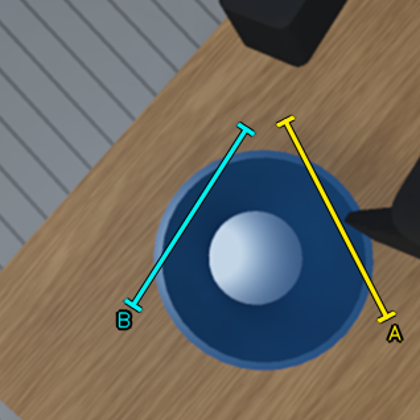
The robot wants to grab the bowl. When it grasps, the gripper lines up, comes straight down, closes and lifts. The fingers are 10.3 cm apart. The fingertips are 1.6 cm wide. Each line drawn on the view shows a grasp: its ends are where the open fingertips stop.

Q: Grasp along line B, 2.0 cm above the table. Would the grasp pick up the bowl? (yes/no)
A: no
